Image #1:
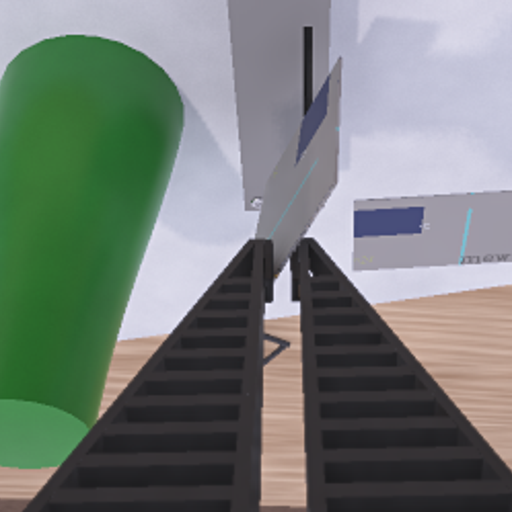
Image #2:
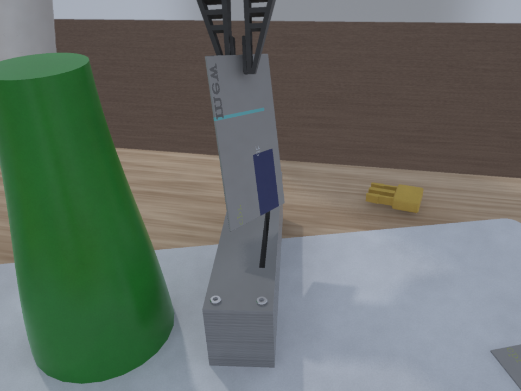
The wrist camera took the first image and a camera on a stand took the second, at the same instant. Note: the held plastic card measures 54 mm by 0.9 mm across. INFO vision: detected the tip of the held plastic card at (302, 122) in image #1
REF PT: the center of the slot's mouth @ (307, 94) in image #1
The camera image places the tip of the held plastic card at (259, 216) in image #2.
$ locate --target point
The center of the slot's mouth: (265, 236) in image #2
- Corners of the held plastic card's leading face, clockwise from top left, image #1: (337, 59), (340, 60), (270, 180), (267, 179)
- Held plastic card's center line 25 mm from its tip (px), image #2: (253, 171)
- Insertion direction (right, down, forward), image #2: [0.03, 0.87, 0.50]
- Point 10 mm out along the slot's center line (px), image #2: (264, 221)
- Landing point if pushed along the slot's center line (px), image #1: (300, 96)
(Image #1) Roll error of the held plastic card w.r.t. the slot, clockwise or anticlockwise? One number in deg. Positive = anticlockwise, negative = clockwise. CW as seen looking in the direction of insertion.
-28
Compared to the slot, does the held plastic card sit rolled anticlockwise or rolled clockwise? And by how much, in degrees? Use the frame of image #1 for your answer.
Clockwise, 28 deg
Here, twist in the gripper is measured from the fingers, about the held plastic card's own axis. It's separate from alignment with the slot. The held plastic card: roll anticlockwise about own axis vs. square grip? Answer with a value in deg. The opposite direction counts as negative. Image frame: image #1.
-29
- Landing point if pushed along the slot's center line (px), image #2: (260, 237)
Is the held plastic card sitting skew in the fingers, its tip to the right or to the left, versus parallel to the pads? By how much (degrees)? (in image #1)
Right, 5 deg
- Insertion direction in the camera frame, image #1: [-0.03, -0.71, 0.71]
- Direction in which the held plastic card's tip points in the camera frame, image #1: [0.08, -0.48, 0.87]
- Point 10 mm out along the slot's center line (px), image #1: (309, 111)
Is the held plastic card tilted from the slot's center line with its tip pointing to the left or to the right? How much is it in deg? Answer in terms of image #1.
Right, 5 deg
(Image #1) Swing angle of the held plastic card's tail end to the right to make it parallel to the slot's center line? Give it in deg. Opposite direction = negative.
+5
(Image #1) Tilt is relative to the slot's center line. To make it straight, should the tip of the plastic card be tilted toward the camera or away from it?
The tip should be tilted 17° toward the camera.
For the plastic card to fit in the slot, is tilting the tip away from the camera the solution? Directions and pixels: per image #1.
No
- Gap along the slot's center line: 14.4 mm
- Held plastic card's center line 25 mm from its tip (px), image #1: (297, 155)
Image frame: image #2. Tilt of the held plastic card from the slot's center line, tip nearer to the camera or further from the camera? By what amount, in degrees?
Nearer, 17 deg
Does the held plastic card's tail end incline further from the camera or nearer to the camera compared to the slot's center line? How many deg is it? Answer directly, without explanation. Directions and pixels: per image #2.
Further, 17 deg
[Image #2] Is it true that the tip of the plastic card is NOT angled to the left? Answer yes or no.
yes
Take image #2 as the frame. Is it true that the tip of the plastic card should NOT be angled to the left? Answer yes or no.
no
